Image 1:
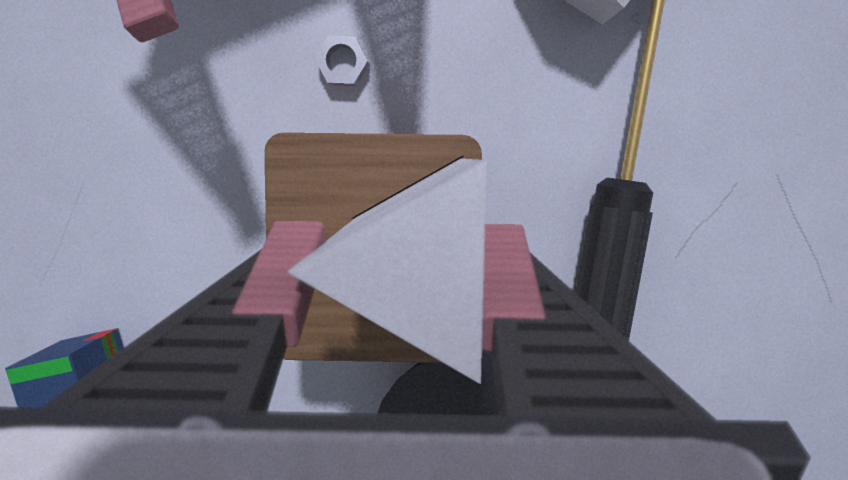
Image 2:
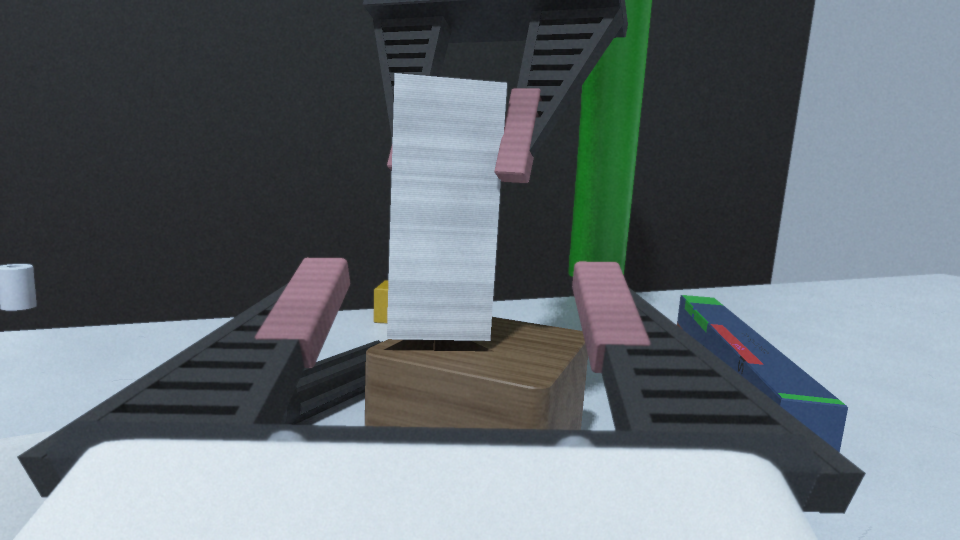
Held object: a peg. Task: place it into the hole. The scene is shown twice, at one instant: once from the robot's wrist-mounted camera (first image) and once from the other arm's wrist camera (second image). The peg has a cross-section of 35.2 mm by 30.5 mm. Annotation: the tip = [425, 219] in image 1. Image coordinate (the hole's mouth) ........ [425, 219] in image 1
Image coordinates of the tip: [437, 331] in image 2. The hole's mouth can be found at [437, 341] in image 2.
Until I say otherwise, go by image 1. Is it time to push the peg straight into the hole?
Yes. It's lined up and straight, so slide it straight in.
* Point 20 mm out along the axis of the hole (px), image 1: [424, 226]
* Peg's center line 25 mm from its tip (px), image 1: [423, 229]
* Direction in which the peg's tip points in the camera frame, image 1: [0.01, -0.13, 0.99]
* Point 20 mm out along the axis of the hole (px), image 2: [440, 286]
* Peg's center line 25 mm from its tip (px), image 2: [440, 262]
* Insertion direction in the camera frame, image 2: [-0.06, 0.98, 0.18]
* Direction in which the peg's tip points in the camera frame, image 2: [-0.06, 0.98, 0.18]
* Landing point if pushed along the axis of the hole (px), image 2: [437, 341]
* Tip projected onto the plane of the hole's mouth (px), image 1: [425, 217]
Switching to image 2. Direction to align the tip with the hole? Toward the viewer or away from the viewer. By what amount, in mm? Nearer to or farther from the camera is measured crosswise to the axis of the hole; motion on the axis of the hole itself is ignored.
0 mm
